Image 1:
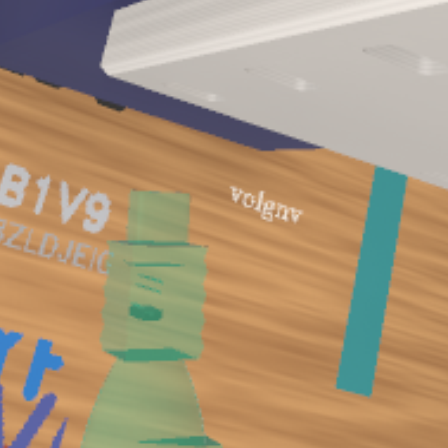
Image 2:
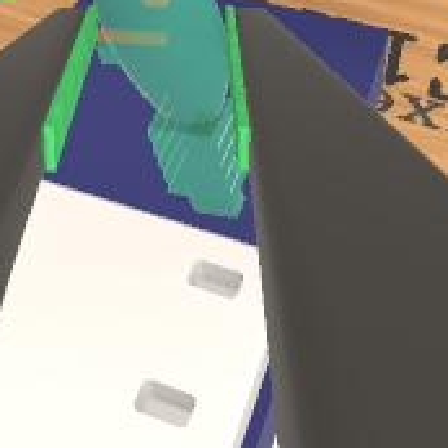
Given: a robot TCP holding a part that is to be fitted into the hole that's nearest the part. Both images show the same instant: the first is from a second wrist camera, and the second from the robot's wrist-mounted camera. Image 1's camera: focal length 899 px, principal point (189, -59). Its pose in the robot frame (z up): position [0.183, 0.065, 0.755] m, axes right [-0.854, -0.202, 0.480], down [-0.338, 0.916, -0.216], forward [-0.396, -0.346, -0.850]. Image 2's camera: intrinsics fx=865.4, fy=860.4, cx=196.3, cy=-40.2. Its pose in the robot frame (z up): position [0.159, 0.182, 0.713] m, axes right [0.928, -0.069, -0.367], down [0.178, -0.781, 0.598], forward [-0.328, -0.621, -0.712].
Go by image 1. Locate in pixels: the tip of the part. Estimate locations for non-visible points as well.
(160, 191)

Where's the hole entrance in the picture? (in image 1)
(195, 92)

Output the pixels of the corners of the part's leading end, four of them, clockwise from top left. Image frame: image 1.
(129, 190), (178, 192), (191, 193), (141, 191)

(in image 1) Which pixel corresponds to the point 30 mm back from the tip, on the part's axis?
(146, 411)

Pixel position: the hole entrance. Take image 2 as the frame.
(215, 278)

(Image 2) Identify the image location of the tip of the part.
(219, 205)

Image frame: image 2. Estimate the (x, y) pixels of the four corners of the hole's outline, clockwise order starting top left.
(196, 258), (245, 273), (235, 300), (185, 283)

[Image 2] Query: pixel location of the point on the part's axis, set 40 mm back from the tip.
(162, 30)

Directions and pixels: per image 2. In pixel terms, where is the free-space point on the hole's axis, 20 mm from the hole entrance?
(211, 213)

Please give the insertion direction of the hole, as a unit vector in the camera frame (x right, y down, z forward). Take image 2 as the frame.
[0.05, 0.78, 0.63]

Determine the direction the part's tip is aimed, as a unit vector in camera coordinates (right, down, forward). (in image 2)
[0.23, 0.81, 0.54]

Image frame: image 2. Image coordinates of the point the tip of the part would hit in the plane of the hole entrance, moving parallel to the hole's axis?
(221, 252)

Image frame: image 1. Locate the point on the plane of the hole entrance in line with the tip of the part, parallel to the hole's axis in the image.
(182, 96)

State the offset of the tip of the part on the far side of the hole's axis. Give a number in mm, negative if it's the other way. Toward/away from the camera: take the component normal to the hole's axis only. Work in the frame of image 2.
+5.2

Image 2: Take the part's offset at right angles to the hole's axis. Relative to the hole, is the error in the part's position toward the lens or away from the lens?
Away from the lens

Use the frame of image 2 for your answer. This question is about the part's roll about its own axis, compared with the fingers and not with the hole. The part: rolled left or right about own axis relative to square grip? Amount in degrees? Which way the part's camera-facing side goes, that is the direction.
Left, 21°

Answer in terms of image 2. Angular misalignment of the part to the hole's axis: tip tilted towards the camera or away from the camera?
Towards

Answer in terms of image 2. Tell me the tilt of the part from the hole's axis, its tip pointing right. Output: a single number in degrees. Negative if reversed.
+10

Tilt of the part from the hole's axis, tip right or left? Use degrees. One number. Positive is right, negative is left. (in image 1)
-10
